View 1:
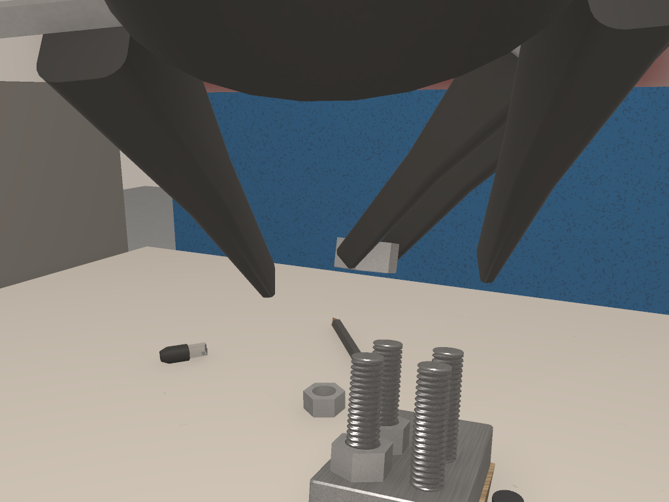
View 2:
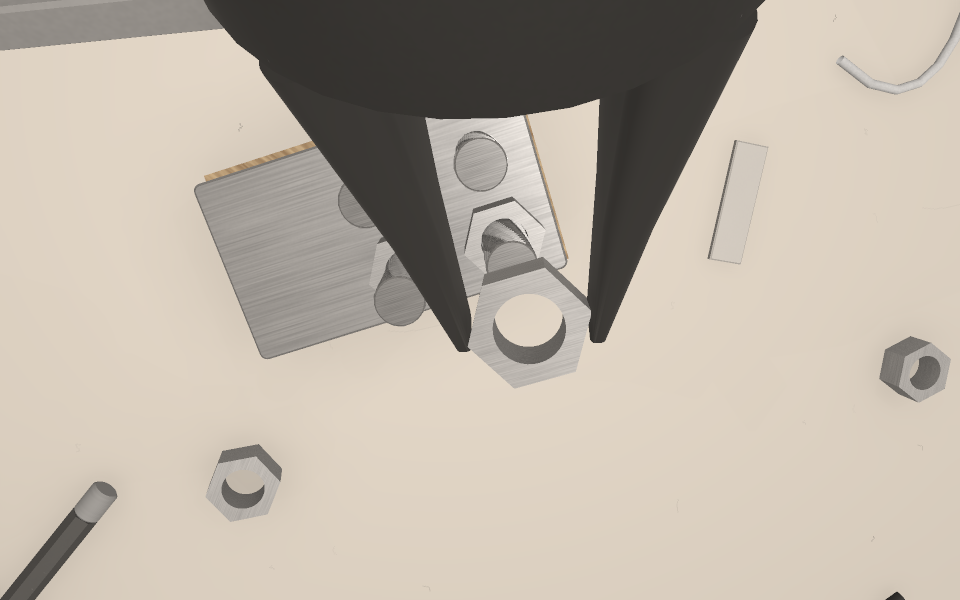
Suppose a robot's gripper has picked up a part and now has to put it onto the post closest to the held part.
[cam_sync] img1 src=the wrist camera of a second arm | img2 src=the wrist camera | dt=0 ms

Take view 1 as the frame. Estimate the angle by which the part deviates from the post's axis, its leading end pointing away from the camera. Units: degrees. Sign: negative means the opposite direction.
-3

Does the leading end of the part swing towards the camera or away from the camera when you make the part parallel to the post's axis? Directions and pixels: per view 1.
away

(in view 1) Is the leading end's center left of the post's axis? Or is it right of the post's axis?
left

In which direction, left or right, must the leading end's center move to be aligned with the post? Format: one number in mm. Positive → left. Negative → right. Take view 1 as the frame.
-3.7

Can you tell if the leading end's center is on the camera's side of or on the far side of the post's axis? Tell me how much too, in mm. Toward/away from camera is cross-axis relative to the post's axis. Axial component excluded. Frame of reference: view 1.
far side, 0.8 mm

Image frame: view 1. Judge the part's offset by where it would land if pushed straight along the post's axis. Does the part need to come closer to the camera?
Yes.
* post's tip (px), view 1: (368, 355)
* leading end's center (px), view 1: (365, 269)
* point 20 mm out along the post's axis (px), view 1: (370, 313)
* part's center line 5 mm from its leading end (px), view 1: (366, 259)
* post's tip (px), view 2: (512, 266)
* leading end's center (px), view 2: (528, 314)
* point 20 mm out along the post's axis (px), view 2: (517, 282)
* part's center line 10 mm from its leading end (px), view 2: (529, 325)
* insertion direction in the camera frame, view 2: [-0.02, -0.25, 0.97]
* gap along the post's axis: 39.8 mm
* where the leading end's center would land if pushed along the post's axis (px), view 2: (517, 278)
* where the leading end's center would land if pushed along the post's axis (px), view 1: (360, 354)
